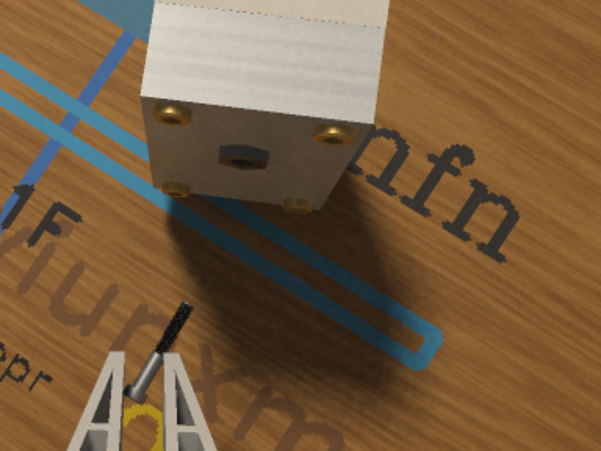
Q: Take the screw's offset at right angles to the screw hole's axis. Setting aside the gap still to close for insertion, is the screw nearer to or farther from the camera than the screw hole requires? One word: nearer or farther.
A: farther
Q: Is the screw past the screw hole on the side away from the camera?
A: Yes
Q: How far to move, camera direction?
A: 3.8 mm toward the camera.
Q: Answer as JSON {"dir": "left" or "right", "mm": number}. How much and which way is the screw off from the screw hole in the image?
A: {"dir": "left", "mm": 6.5}
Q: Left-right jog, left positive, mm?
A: -6.5 mm
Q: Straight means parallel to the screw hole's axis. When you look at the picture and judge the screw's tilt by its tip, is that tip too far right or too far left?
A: The tip is too far right.
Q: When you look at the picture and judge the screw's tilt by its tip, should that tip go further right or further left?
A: The tip should go further left.
